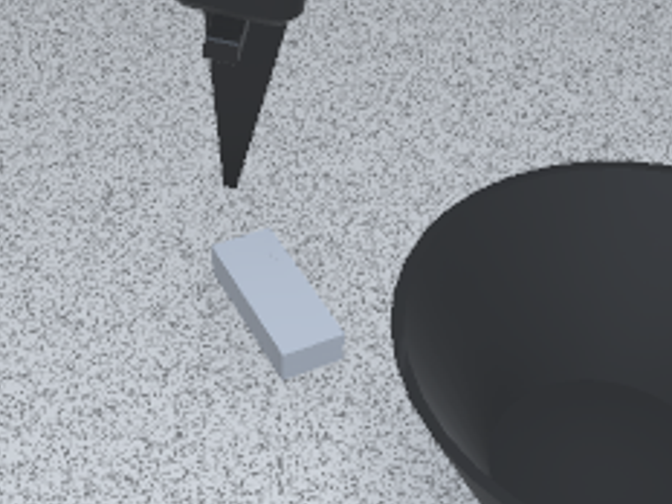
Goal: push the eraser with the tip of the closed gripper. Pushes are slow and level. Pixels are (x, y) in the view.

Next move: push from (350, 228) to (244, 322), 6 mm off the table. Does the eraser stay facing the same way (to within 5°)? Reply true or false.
false
